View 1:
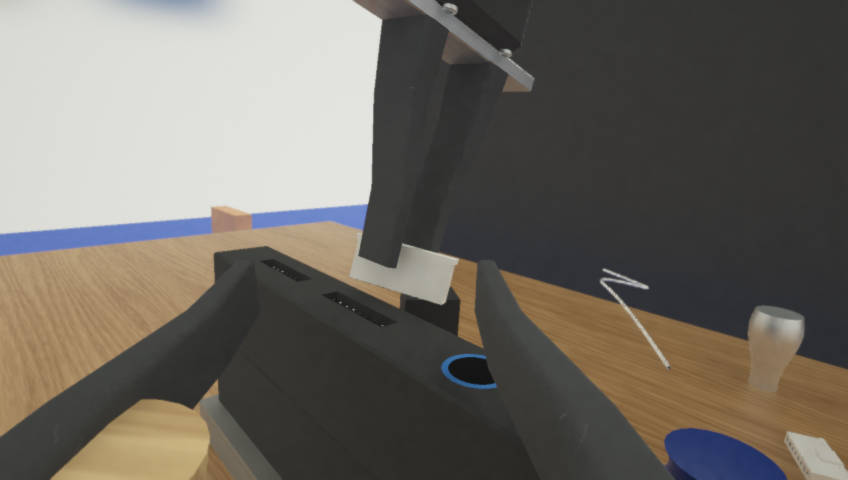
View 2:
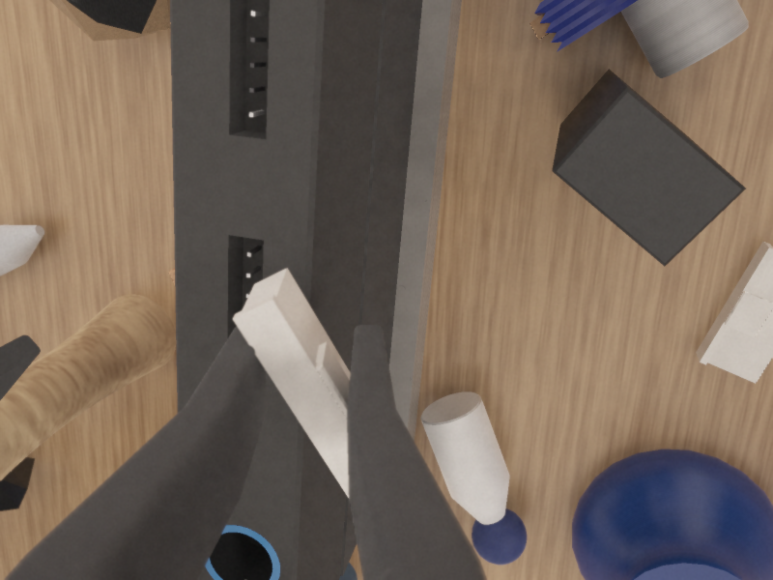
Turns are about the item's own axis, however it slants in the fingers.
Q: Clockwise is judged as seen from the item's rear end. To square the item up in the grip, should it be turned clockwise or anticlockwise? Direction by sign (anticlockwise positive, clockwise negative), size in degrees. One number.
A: -27
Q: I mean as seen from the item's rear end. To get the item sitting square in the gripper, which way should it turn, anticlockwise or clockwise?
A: clockwise
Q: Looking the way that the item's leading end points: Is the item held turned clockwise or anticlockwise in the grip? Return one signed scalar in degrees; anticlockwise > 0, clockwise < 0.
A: 27
